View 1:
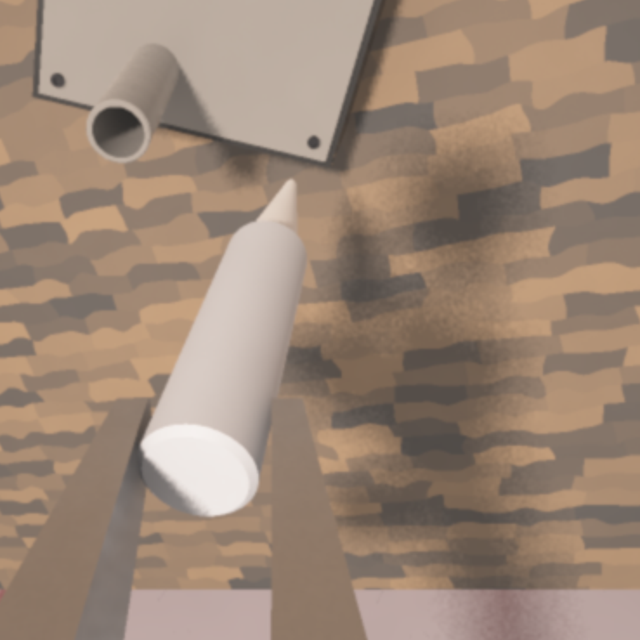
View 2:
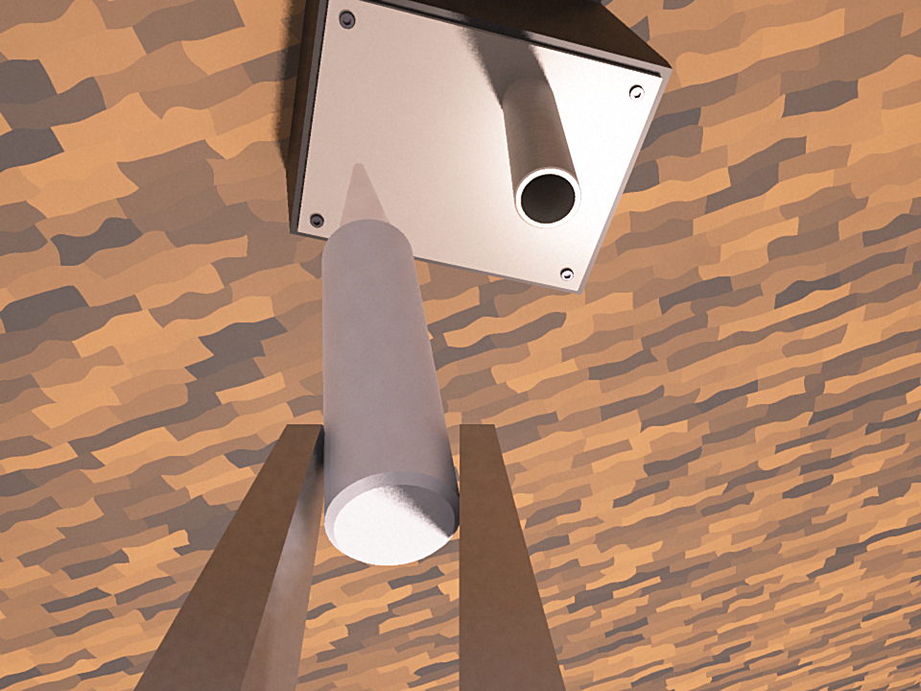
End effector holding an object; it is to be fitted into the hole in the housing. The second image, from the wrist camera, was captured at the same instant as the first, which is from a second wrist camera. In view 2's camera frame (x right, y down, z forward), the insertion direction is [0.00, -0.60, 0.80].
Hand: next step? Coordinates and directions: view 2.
Swing the object's tail end 8° left, pivoting on its tip. Move the object 40.5 mm right and 9.7 mm farther from the camera. Then guide it straight in.
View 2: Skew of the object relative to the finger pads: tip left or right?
left
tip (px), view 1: (291, 184)
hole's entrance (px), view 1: (118, 132)
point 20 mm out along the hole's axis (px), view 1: (100, 163)
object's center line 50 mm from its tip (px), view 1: (255, 292)
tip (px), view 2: (358, 168)
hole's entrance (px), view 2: (548, 199)
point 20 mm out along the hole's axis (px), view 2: (557, 244)
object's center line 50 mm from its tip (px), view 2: (372, 302)
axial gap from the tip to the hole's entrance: 6.4 mm
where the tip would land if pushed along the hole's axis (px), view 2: (361, 155)
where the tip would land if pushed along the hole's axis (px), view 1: (290, 174)
